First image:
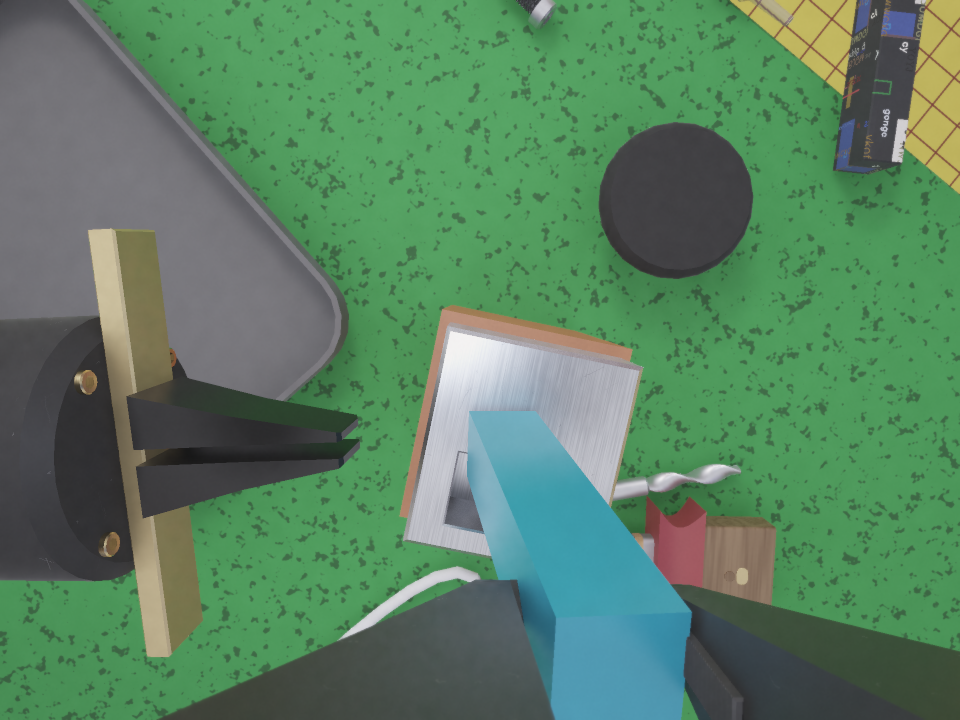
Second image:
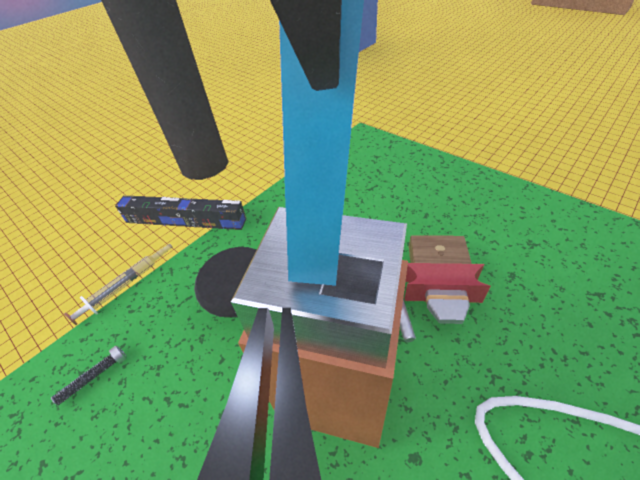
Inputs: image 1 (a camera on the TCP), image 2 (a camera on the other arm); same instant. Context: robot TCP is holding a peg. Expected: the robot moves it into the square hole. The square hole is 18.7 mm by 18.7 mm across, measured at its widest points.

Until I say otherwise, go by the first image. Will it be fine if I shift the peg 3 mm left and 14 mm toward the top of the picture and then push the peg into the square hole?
No. That move goes the wrong way. Tilt the peg's rear end 7° left and 6° toward the top of the picture, pivoting on its tip. Turn it 10° clockwise, as seen from its rear end. Shift the peg 3 mm left and 14 mm toward the bottom of the picture. Then push it straight in.
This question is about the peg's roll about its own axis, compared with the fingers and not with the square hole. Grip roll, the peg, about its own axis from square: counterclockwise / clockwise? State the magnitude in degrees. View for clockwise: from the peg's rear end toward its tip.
clockwise, 1°
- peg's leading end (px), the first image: [501, 443]
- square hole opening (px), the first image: [488, 496]
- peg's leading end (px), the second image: [314, 266]
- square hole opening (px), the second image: [352, 276]
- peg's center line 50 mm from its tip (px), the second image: [318, 135]
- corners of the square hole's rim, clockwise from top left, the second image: [333, 252], [382, 260], [374, 303], [320, 293]
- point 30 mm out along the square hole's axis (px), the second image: [352, 215]
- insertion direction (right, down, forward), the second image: [0.07, 0.67, 0.74]
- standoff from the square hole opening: 2 mm
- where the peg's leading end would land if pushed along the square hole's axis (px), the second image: [314, 269]
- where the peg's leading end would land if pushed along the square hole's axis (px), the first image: [500, 441]
